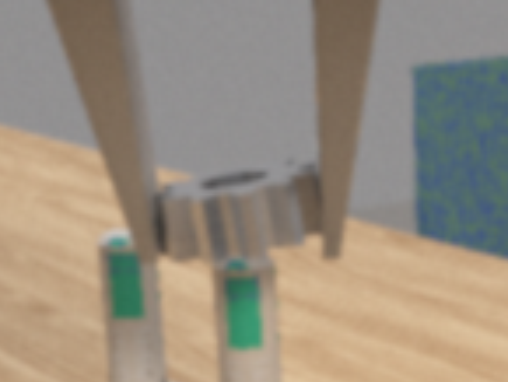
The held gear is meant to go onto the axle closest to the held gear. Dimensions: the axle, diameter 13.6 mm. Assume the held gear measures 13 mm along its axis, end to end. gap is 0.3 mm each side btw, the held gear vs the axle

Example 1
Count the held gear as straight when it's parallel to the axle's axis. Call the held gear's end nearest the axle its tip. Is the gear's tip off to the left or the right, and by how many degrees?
The right, 7°
